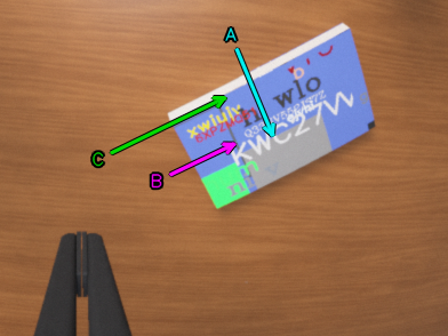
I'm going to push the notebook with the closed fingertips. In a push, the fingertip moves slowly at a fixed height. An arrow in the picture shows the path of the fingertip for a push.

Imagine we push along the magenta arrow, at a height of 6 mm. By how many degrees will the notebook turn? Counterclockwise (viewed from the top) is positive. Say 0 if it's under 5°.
0

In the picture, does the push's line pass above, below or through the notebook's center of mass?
Through it

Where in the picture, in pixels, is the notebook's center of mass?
(279, 120)

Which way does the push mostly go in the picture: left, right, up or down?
right

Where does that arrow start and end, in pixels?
From (170, 174) to (233, 144)
